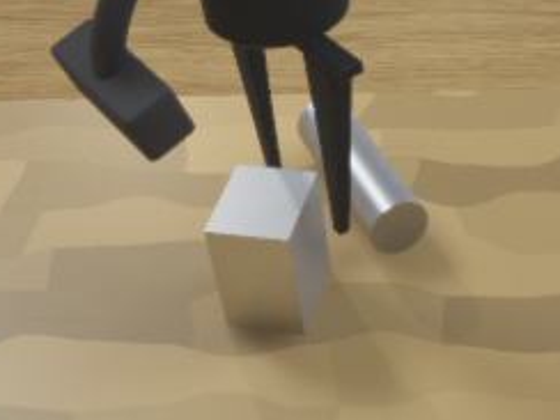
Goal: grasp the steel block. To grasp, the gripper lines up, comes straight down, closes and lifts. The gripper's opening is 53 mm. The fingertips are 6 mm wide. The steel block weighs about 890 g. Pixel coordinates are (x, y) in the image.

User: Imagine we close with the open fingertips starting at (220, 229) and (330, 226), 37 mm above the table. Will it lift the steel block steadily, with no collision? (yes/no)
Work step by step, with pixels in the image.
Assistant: Way in: clear.
The fingers overlap it by 24 mm from their tips.
Width at the pads: 40 mm
Once gripped, the pads press on it about 10° from head-on.
Weight: about 890 g
Center of mass: (271, 250), 9 mm horizontally from the middle of where it's gripped
The pads can hold that.
Answer: yes
